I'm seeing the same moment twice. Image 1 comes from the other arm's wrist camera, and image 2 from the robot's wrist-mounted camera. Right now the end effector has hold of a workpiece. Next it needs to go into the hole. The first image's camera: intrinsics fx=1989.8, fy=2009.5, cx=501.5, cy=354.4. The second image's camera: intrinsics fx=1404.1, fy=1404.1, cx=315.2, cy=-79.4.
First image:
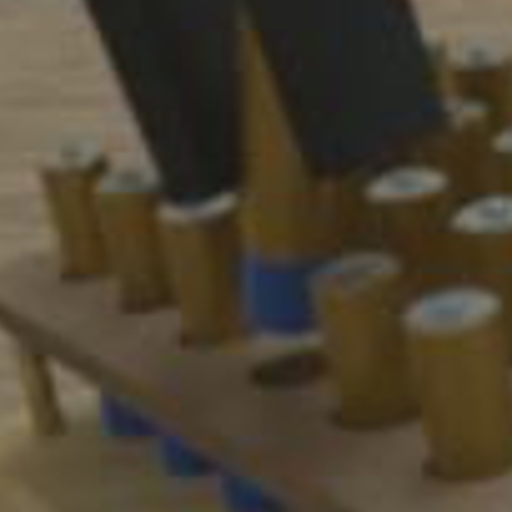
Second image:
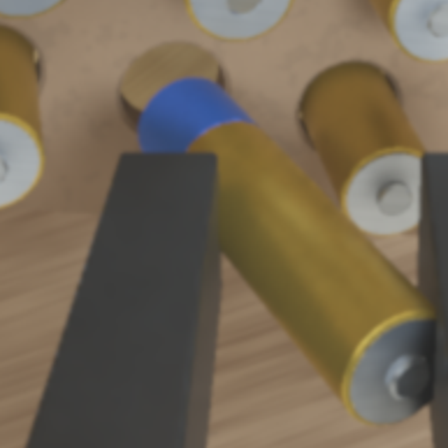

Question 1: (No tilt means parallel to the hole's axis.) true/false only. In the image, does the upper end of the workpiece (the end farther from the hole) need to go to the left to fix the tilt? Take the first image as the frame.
true
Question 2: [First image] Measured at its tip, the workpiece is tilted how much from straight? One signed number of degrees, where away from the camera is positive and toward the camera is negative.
+11.2°
